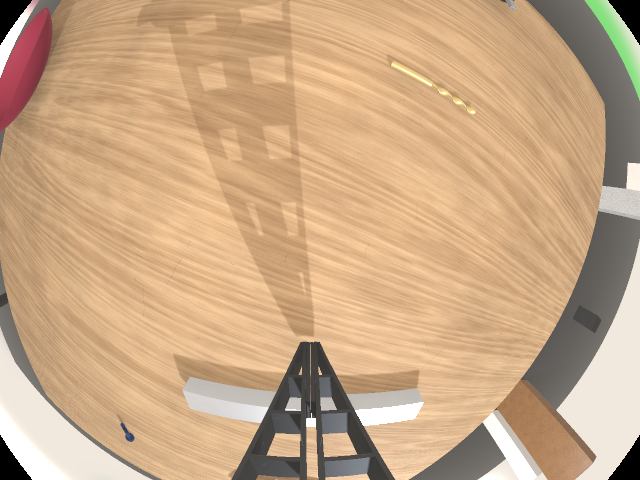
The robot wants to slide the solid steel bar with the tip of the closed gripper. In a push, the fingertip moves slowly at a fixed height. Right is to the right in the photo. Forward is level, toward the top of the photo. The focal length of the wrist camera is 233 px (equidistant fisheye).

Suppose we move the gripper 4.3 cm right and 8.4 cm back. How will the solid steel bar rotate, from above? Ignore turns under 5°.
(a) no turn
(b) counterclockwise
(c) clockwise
c
